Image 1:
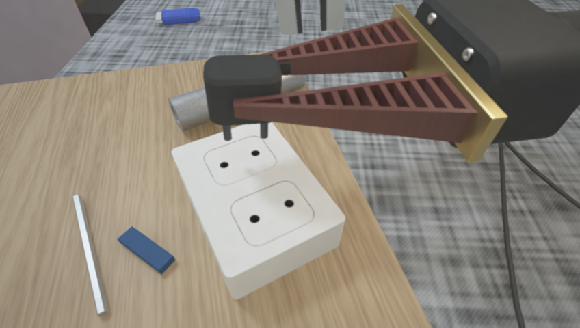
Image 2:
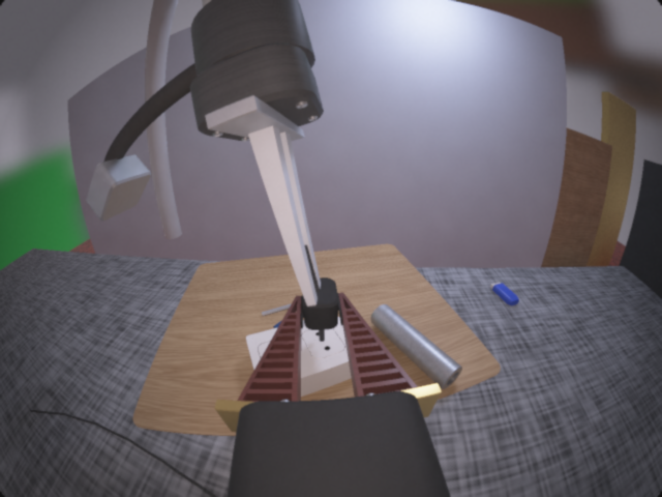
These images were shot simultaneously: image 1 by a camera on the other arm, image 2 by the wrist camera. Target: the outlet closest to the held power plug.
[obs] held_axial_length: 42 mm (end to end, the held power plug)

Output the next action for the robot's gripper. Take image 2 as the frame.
Tilt the held power plug's back end 3° away from the camera, pivoting on its tip. Twist it 20° counterclockwise, as seen from its back end. Move the held power plug 1 mm right and 5 mm away from the camera. Then push it straight in.
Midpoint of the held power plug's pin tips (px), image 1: (246, 138)
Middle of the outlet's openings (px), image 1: (240, 159)
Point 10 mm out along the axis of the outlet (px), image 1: (238, 146)
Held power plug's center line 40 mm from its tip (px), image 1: (242, 69)
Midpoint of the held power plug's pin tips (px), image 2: (321, 331)
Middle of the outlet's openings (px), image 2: (322, 340)
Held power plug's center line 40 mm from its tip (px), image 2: (320, 291)
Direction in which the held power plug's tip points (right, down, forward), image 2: [0.00, 0.88, 0.47]
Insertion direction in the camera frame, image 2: [0.03, 0.91, 0.42]
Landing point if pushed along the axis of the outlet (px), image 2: (322, 345)
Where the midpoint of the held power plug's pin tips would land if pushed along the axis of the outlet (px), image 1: (248, 158)
